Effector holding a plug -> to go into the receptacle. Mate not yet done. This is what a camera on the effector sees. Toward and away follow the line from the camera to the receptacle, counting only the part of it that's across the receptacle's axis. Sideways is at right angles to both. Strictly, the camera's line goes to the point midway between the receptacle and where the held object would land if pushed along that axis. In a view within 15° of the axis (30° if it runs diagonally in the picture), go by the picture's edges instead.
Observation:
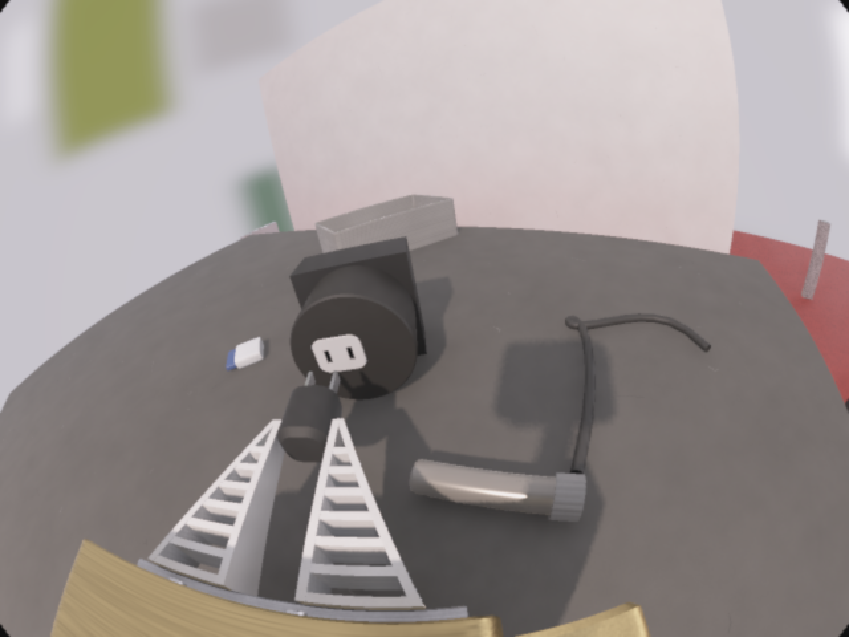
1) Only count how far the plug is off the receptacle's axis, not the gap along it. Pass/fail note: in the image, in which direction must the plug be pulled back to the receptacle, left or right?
Right

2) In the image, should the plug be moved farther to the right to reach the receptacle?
Yes

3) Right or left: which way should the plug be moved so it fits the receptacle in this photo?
right
